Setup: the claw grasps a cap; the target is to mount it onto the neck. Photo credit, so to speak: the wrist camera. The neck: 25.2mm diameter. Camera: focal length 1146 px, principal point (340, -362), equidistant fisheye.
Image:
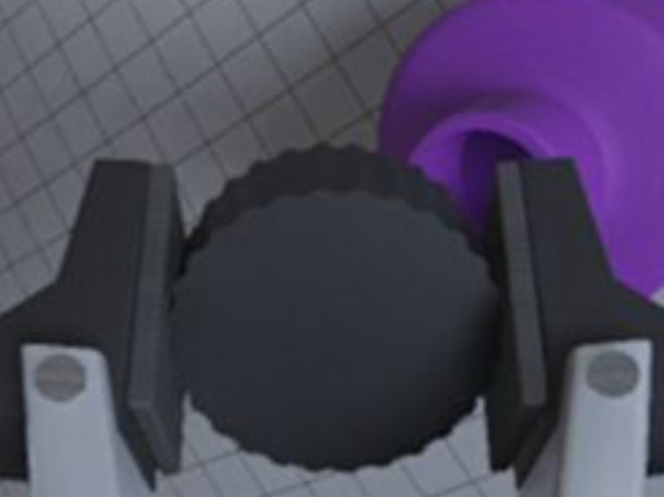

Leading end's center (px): (333, 280)
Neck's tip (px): (483, 200)
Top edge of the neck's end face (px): (484, 116)
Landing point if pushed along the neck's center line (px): (499, 174)
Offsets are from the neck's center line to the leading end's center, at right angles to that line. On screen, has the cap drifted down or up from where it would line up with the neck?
Up
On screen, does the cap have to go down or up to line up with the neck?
Down
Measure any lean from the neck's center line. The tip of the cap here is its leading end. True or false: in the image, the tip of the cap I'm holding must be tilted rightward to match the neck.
True
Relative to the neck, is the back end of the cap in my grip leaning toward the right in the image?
Yes
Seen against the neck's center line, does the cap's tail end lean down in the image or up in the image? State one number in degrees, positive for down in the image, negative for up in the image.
2
